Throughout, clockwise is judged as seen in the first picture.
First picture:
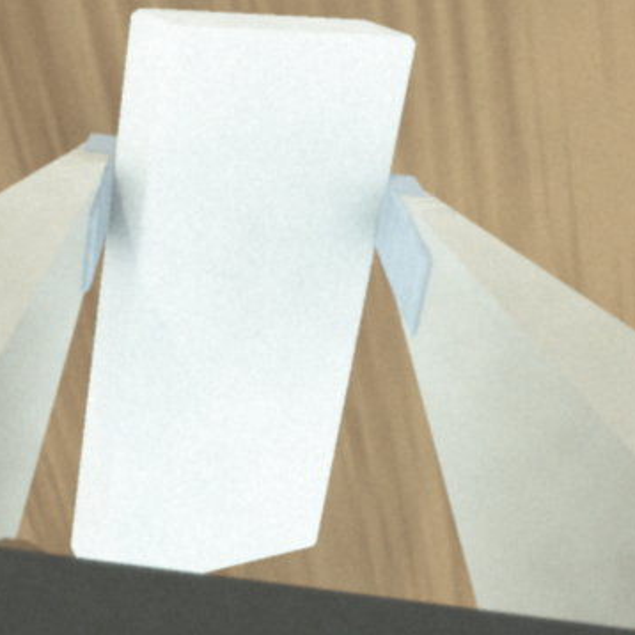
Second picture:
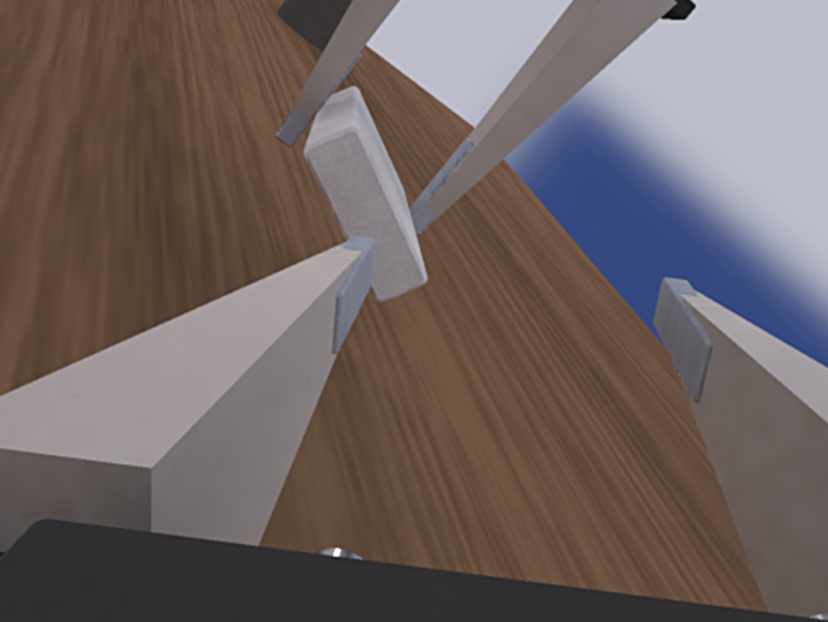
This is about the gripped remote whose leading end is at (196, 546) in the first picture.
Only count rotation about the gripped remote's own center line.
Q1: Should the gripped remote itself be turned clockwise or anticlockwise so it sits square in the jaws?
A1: Clockwise
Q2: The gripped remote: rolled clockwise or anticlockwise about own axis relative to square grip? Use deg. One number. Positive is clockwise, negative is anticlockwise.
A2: -28
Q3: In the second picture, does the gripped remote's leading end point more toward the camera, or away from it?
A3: Toward
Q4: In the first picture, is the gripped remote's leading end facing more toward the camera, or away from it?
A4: Away
